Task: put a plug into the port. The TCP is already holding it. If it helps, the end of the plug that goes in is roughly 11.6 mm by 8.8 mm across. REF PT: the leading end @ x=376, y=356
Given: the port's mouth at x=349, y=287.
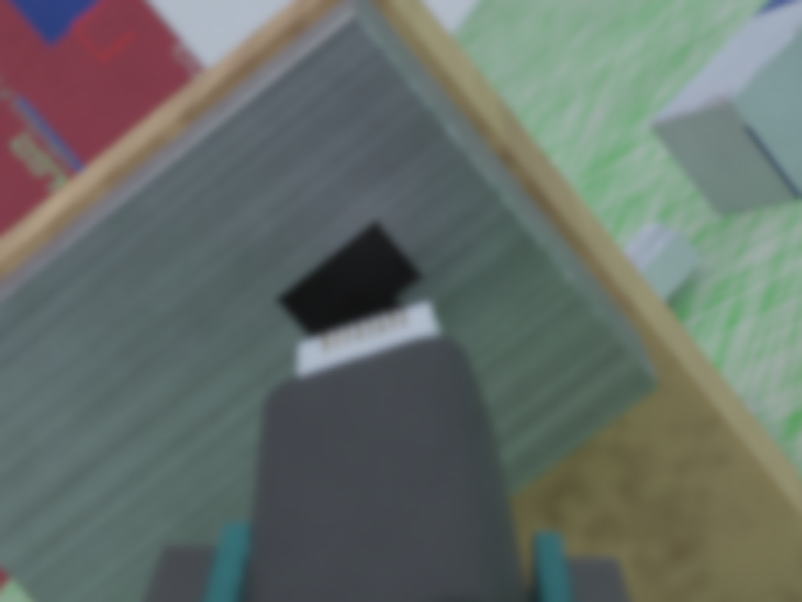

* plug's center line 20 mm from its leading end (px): x=381, y=453
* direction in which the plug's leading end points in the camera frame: [-0.07, -0.35, 0.93]
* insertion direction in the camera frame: [-0.03, -0.30, 0.95]
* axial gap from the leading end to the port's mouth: 10.1 mm
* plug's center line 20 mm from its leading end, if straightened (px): x=370, y=439
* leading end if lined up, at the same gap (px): x=344, y=320
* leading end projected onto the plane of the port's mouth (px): x=379, y=321
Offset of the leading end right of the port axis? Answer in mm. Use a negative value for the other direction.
+3.0
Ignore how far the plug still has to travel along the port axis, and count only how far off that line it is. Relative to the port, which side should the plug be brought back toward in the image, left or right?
Left
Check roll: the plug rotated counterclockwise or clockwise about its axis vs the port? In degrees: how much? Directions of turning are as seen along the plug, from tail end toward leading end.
20° clockwise
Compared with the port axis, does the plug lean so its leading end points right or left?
left
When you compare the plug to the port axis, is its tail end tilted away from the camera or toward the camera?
away
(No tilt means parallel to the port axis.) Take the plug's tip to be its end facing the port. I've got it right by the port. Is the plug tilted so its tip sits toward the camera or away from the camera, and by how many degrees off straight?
Tip toward the camera, 3°
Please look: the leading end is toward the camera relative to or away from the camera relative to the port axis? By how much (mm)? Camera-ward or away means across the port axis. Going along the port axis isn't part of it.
2.9 mm away
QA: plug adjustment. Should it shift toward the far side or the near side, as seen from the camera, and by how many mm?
Near side, 2.9 mm
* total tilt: 4°
